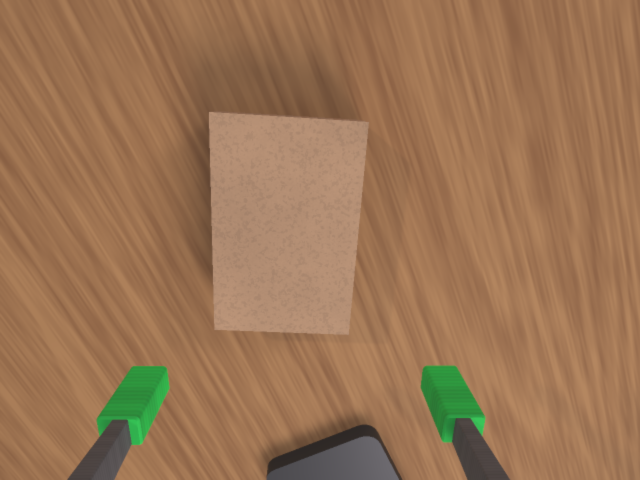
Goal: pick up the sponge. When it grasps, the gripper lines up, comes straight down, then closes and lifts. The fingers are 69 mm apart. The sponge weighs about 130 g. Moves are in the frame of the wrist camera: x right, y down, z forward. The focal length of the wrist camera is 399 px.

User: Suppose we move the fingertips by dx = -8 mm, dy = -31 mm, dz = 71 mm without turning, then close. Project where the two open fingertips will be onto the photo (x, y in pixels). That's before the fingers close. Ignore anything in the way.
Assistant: (210, 254) and (362, 255)

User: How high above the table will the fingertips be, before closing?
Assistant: 20 mm

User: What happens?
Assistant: It's held firmly, and lifts cleanly.

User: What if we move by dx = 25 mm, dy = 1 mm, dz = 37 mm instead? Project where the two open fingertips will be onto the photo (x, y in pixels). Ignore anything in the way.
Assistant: (275, 345) and (463, 345)

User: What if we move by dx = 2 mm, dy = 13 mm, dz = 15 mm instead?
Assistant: (192, 403) and (414, 402)

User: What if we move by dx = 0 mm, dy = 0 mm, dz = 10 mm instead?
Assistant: (181, 366) and (412, 365)

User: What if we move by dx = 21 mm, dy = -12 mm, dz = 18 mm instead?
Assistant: (257, 320) and (472, 320)

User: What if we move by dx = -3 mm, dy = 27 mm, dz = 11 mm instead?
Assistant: (173, 453) and (401, 451)

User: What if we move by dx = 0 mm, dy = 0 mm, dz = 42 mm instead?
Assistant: (211, 338) and (393, 339)

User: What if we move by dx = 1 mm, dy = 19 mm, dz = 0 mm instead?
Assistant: (174, 447) and (426, 445)

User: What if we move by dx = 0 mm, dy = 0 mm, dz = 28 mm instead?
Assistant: (199, 349) and (400, 349)
